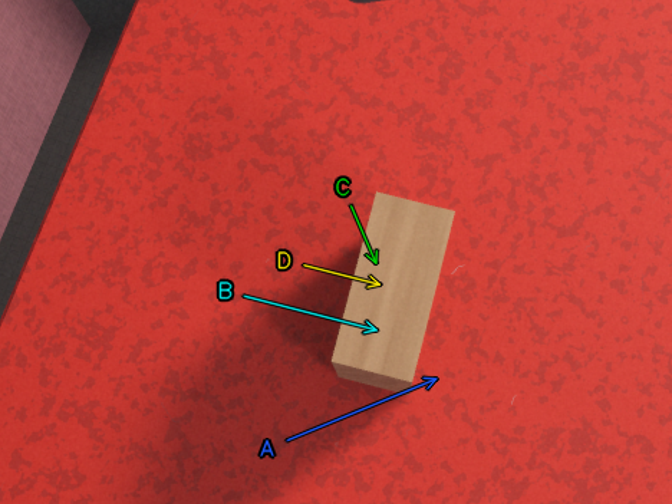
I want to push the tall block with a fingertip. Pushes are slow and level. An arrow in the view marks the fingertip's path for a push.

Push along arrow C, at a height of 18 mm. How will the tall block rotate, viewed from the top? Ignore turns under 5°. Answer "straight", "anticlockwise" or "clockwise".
clockwise
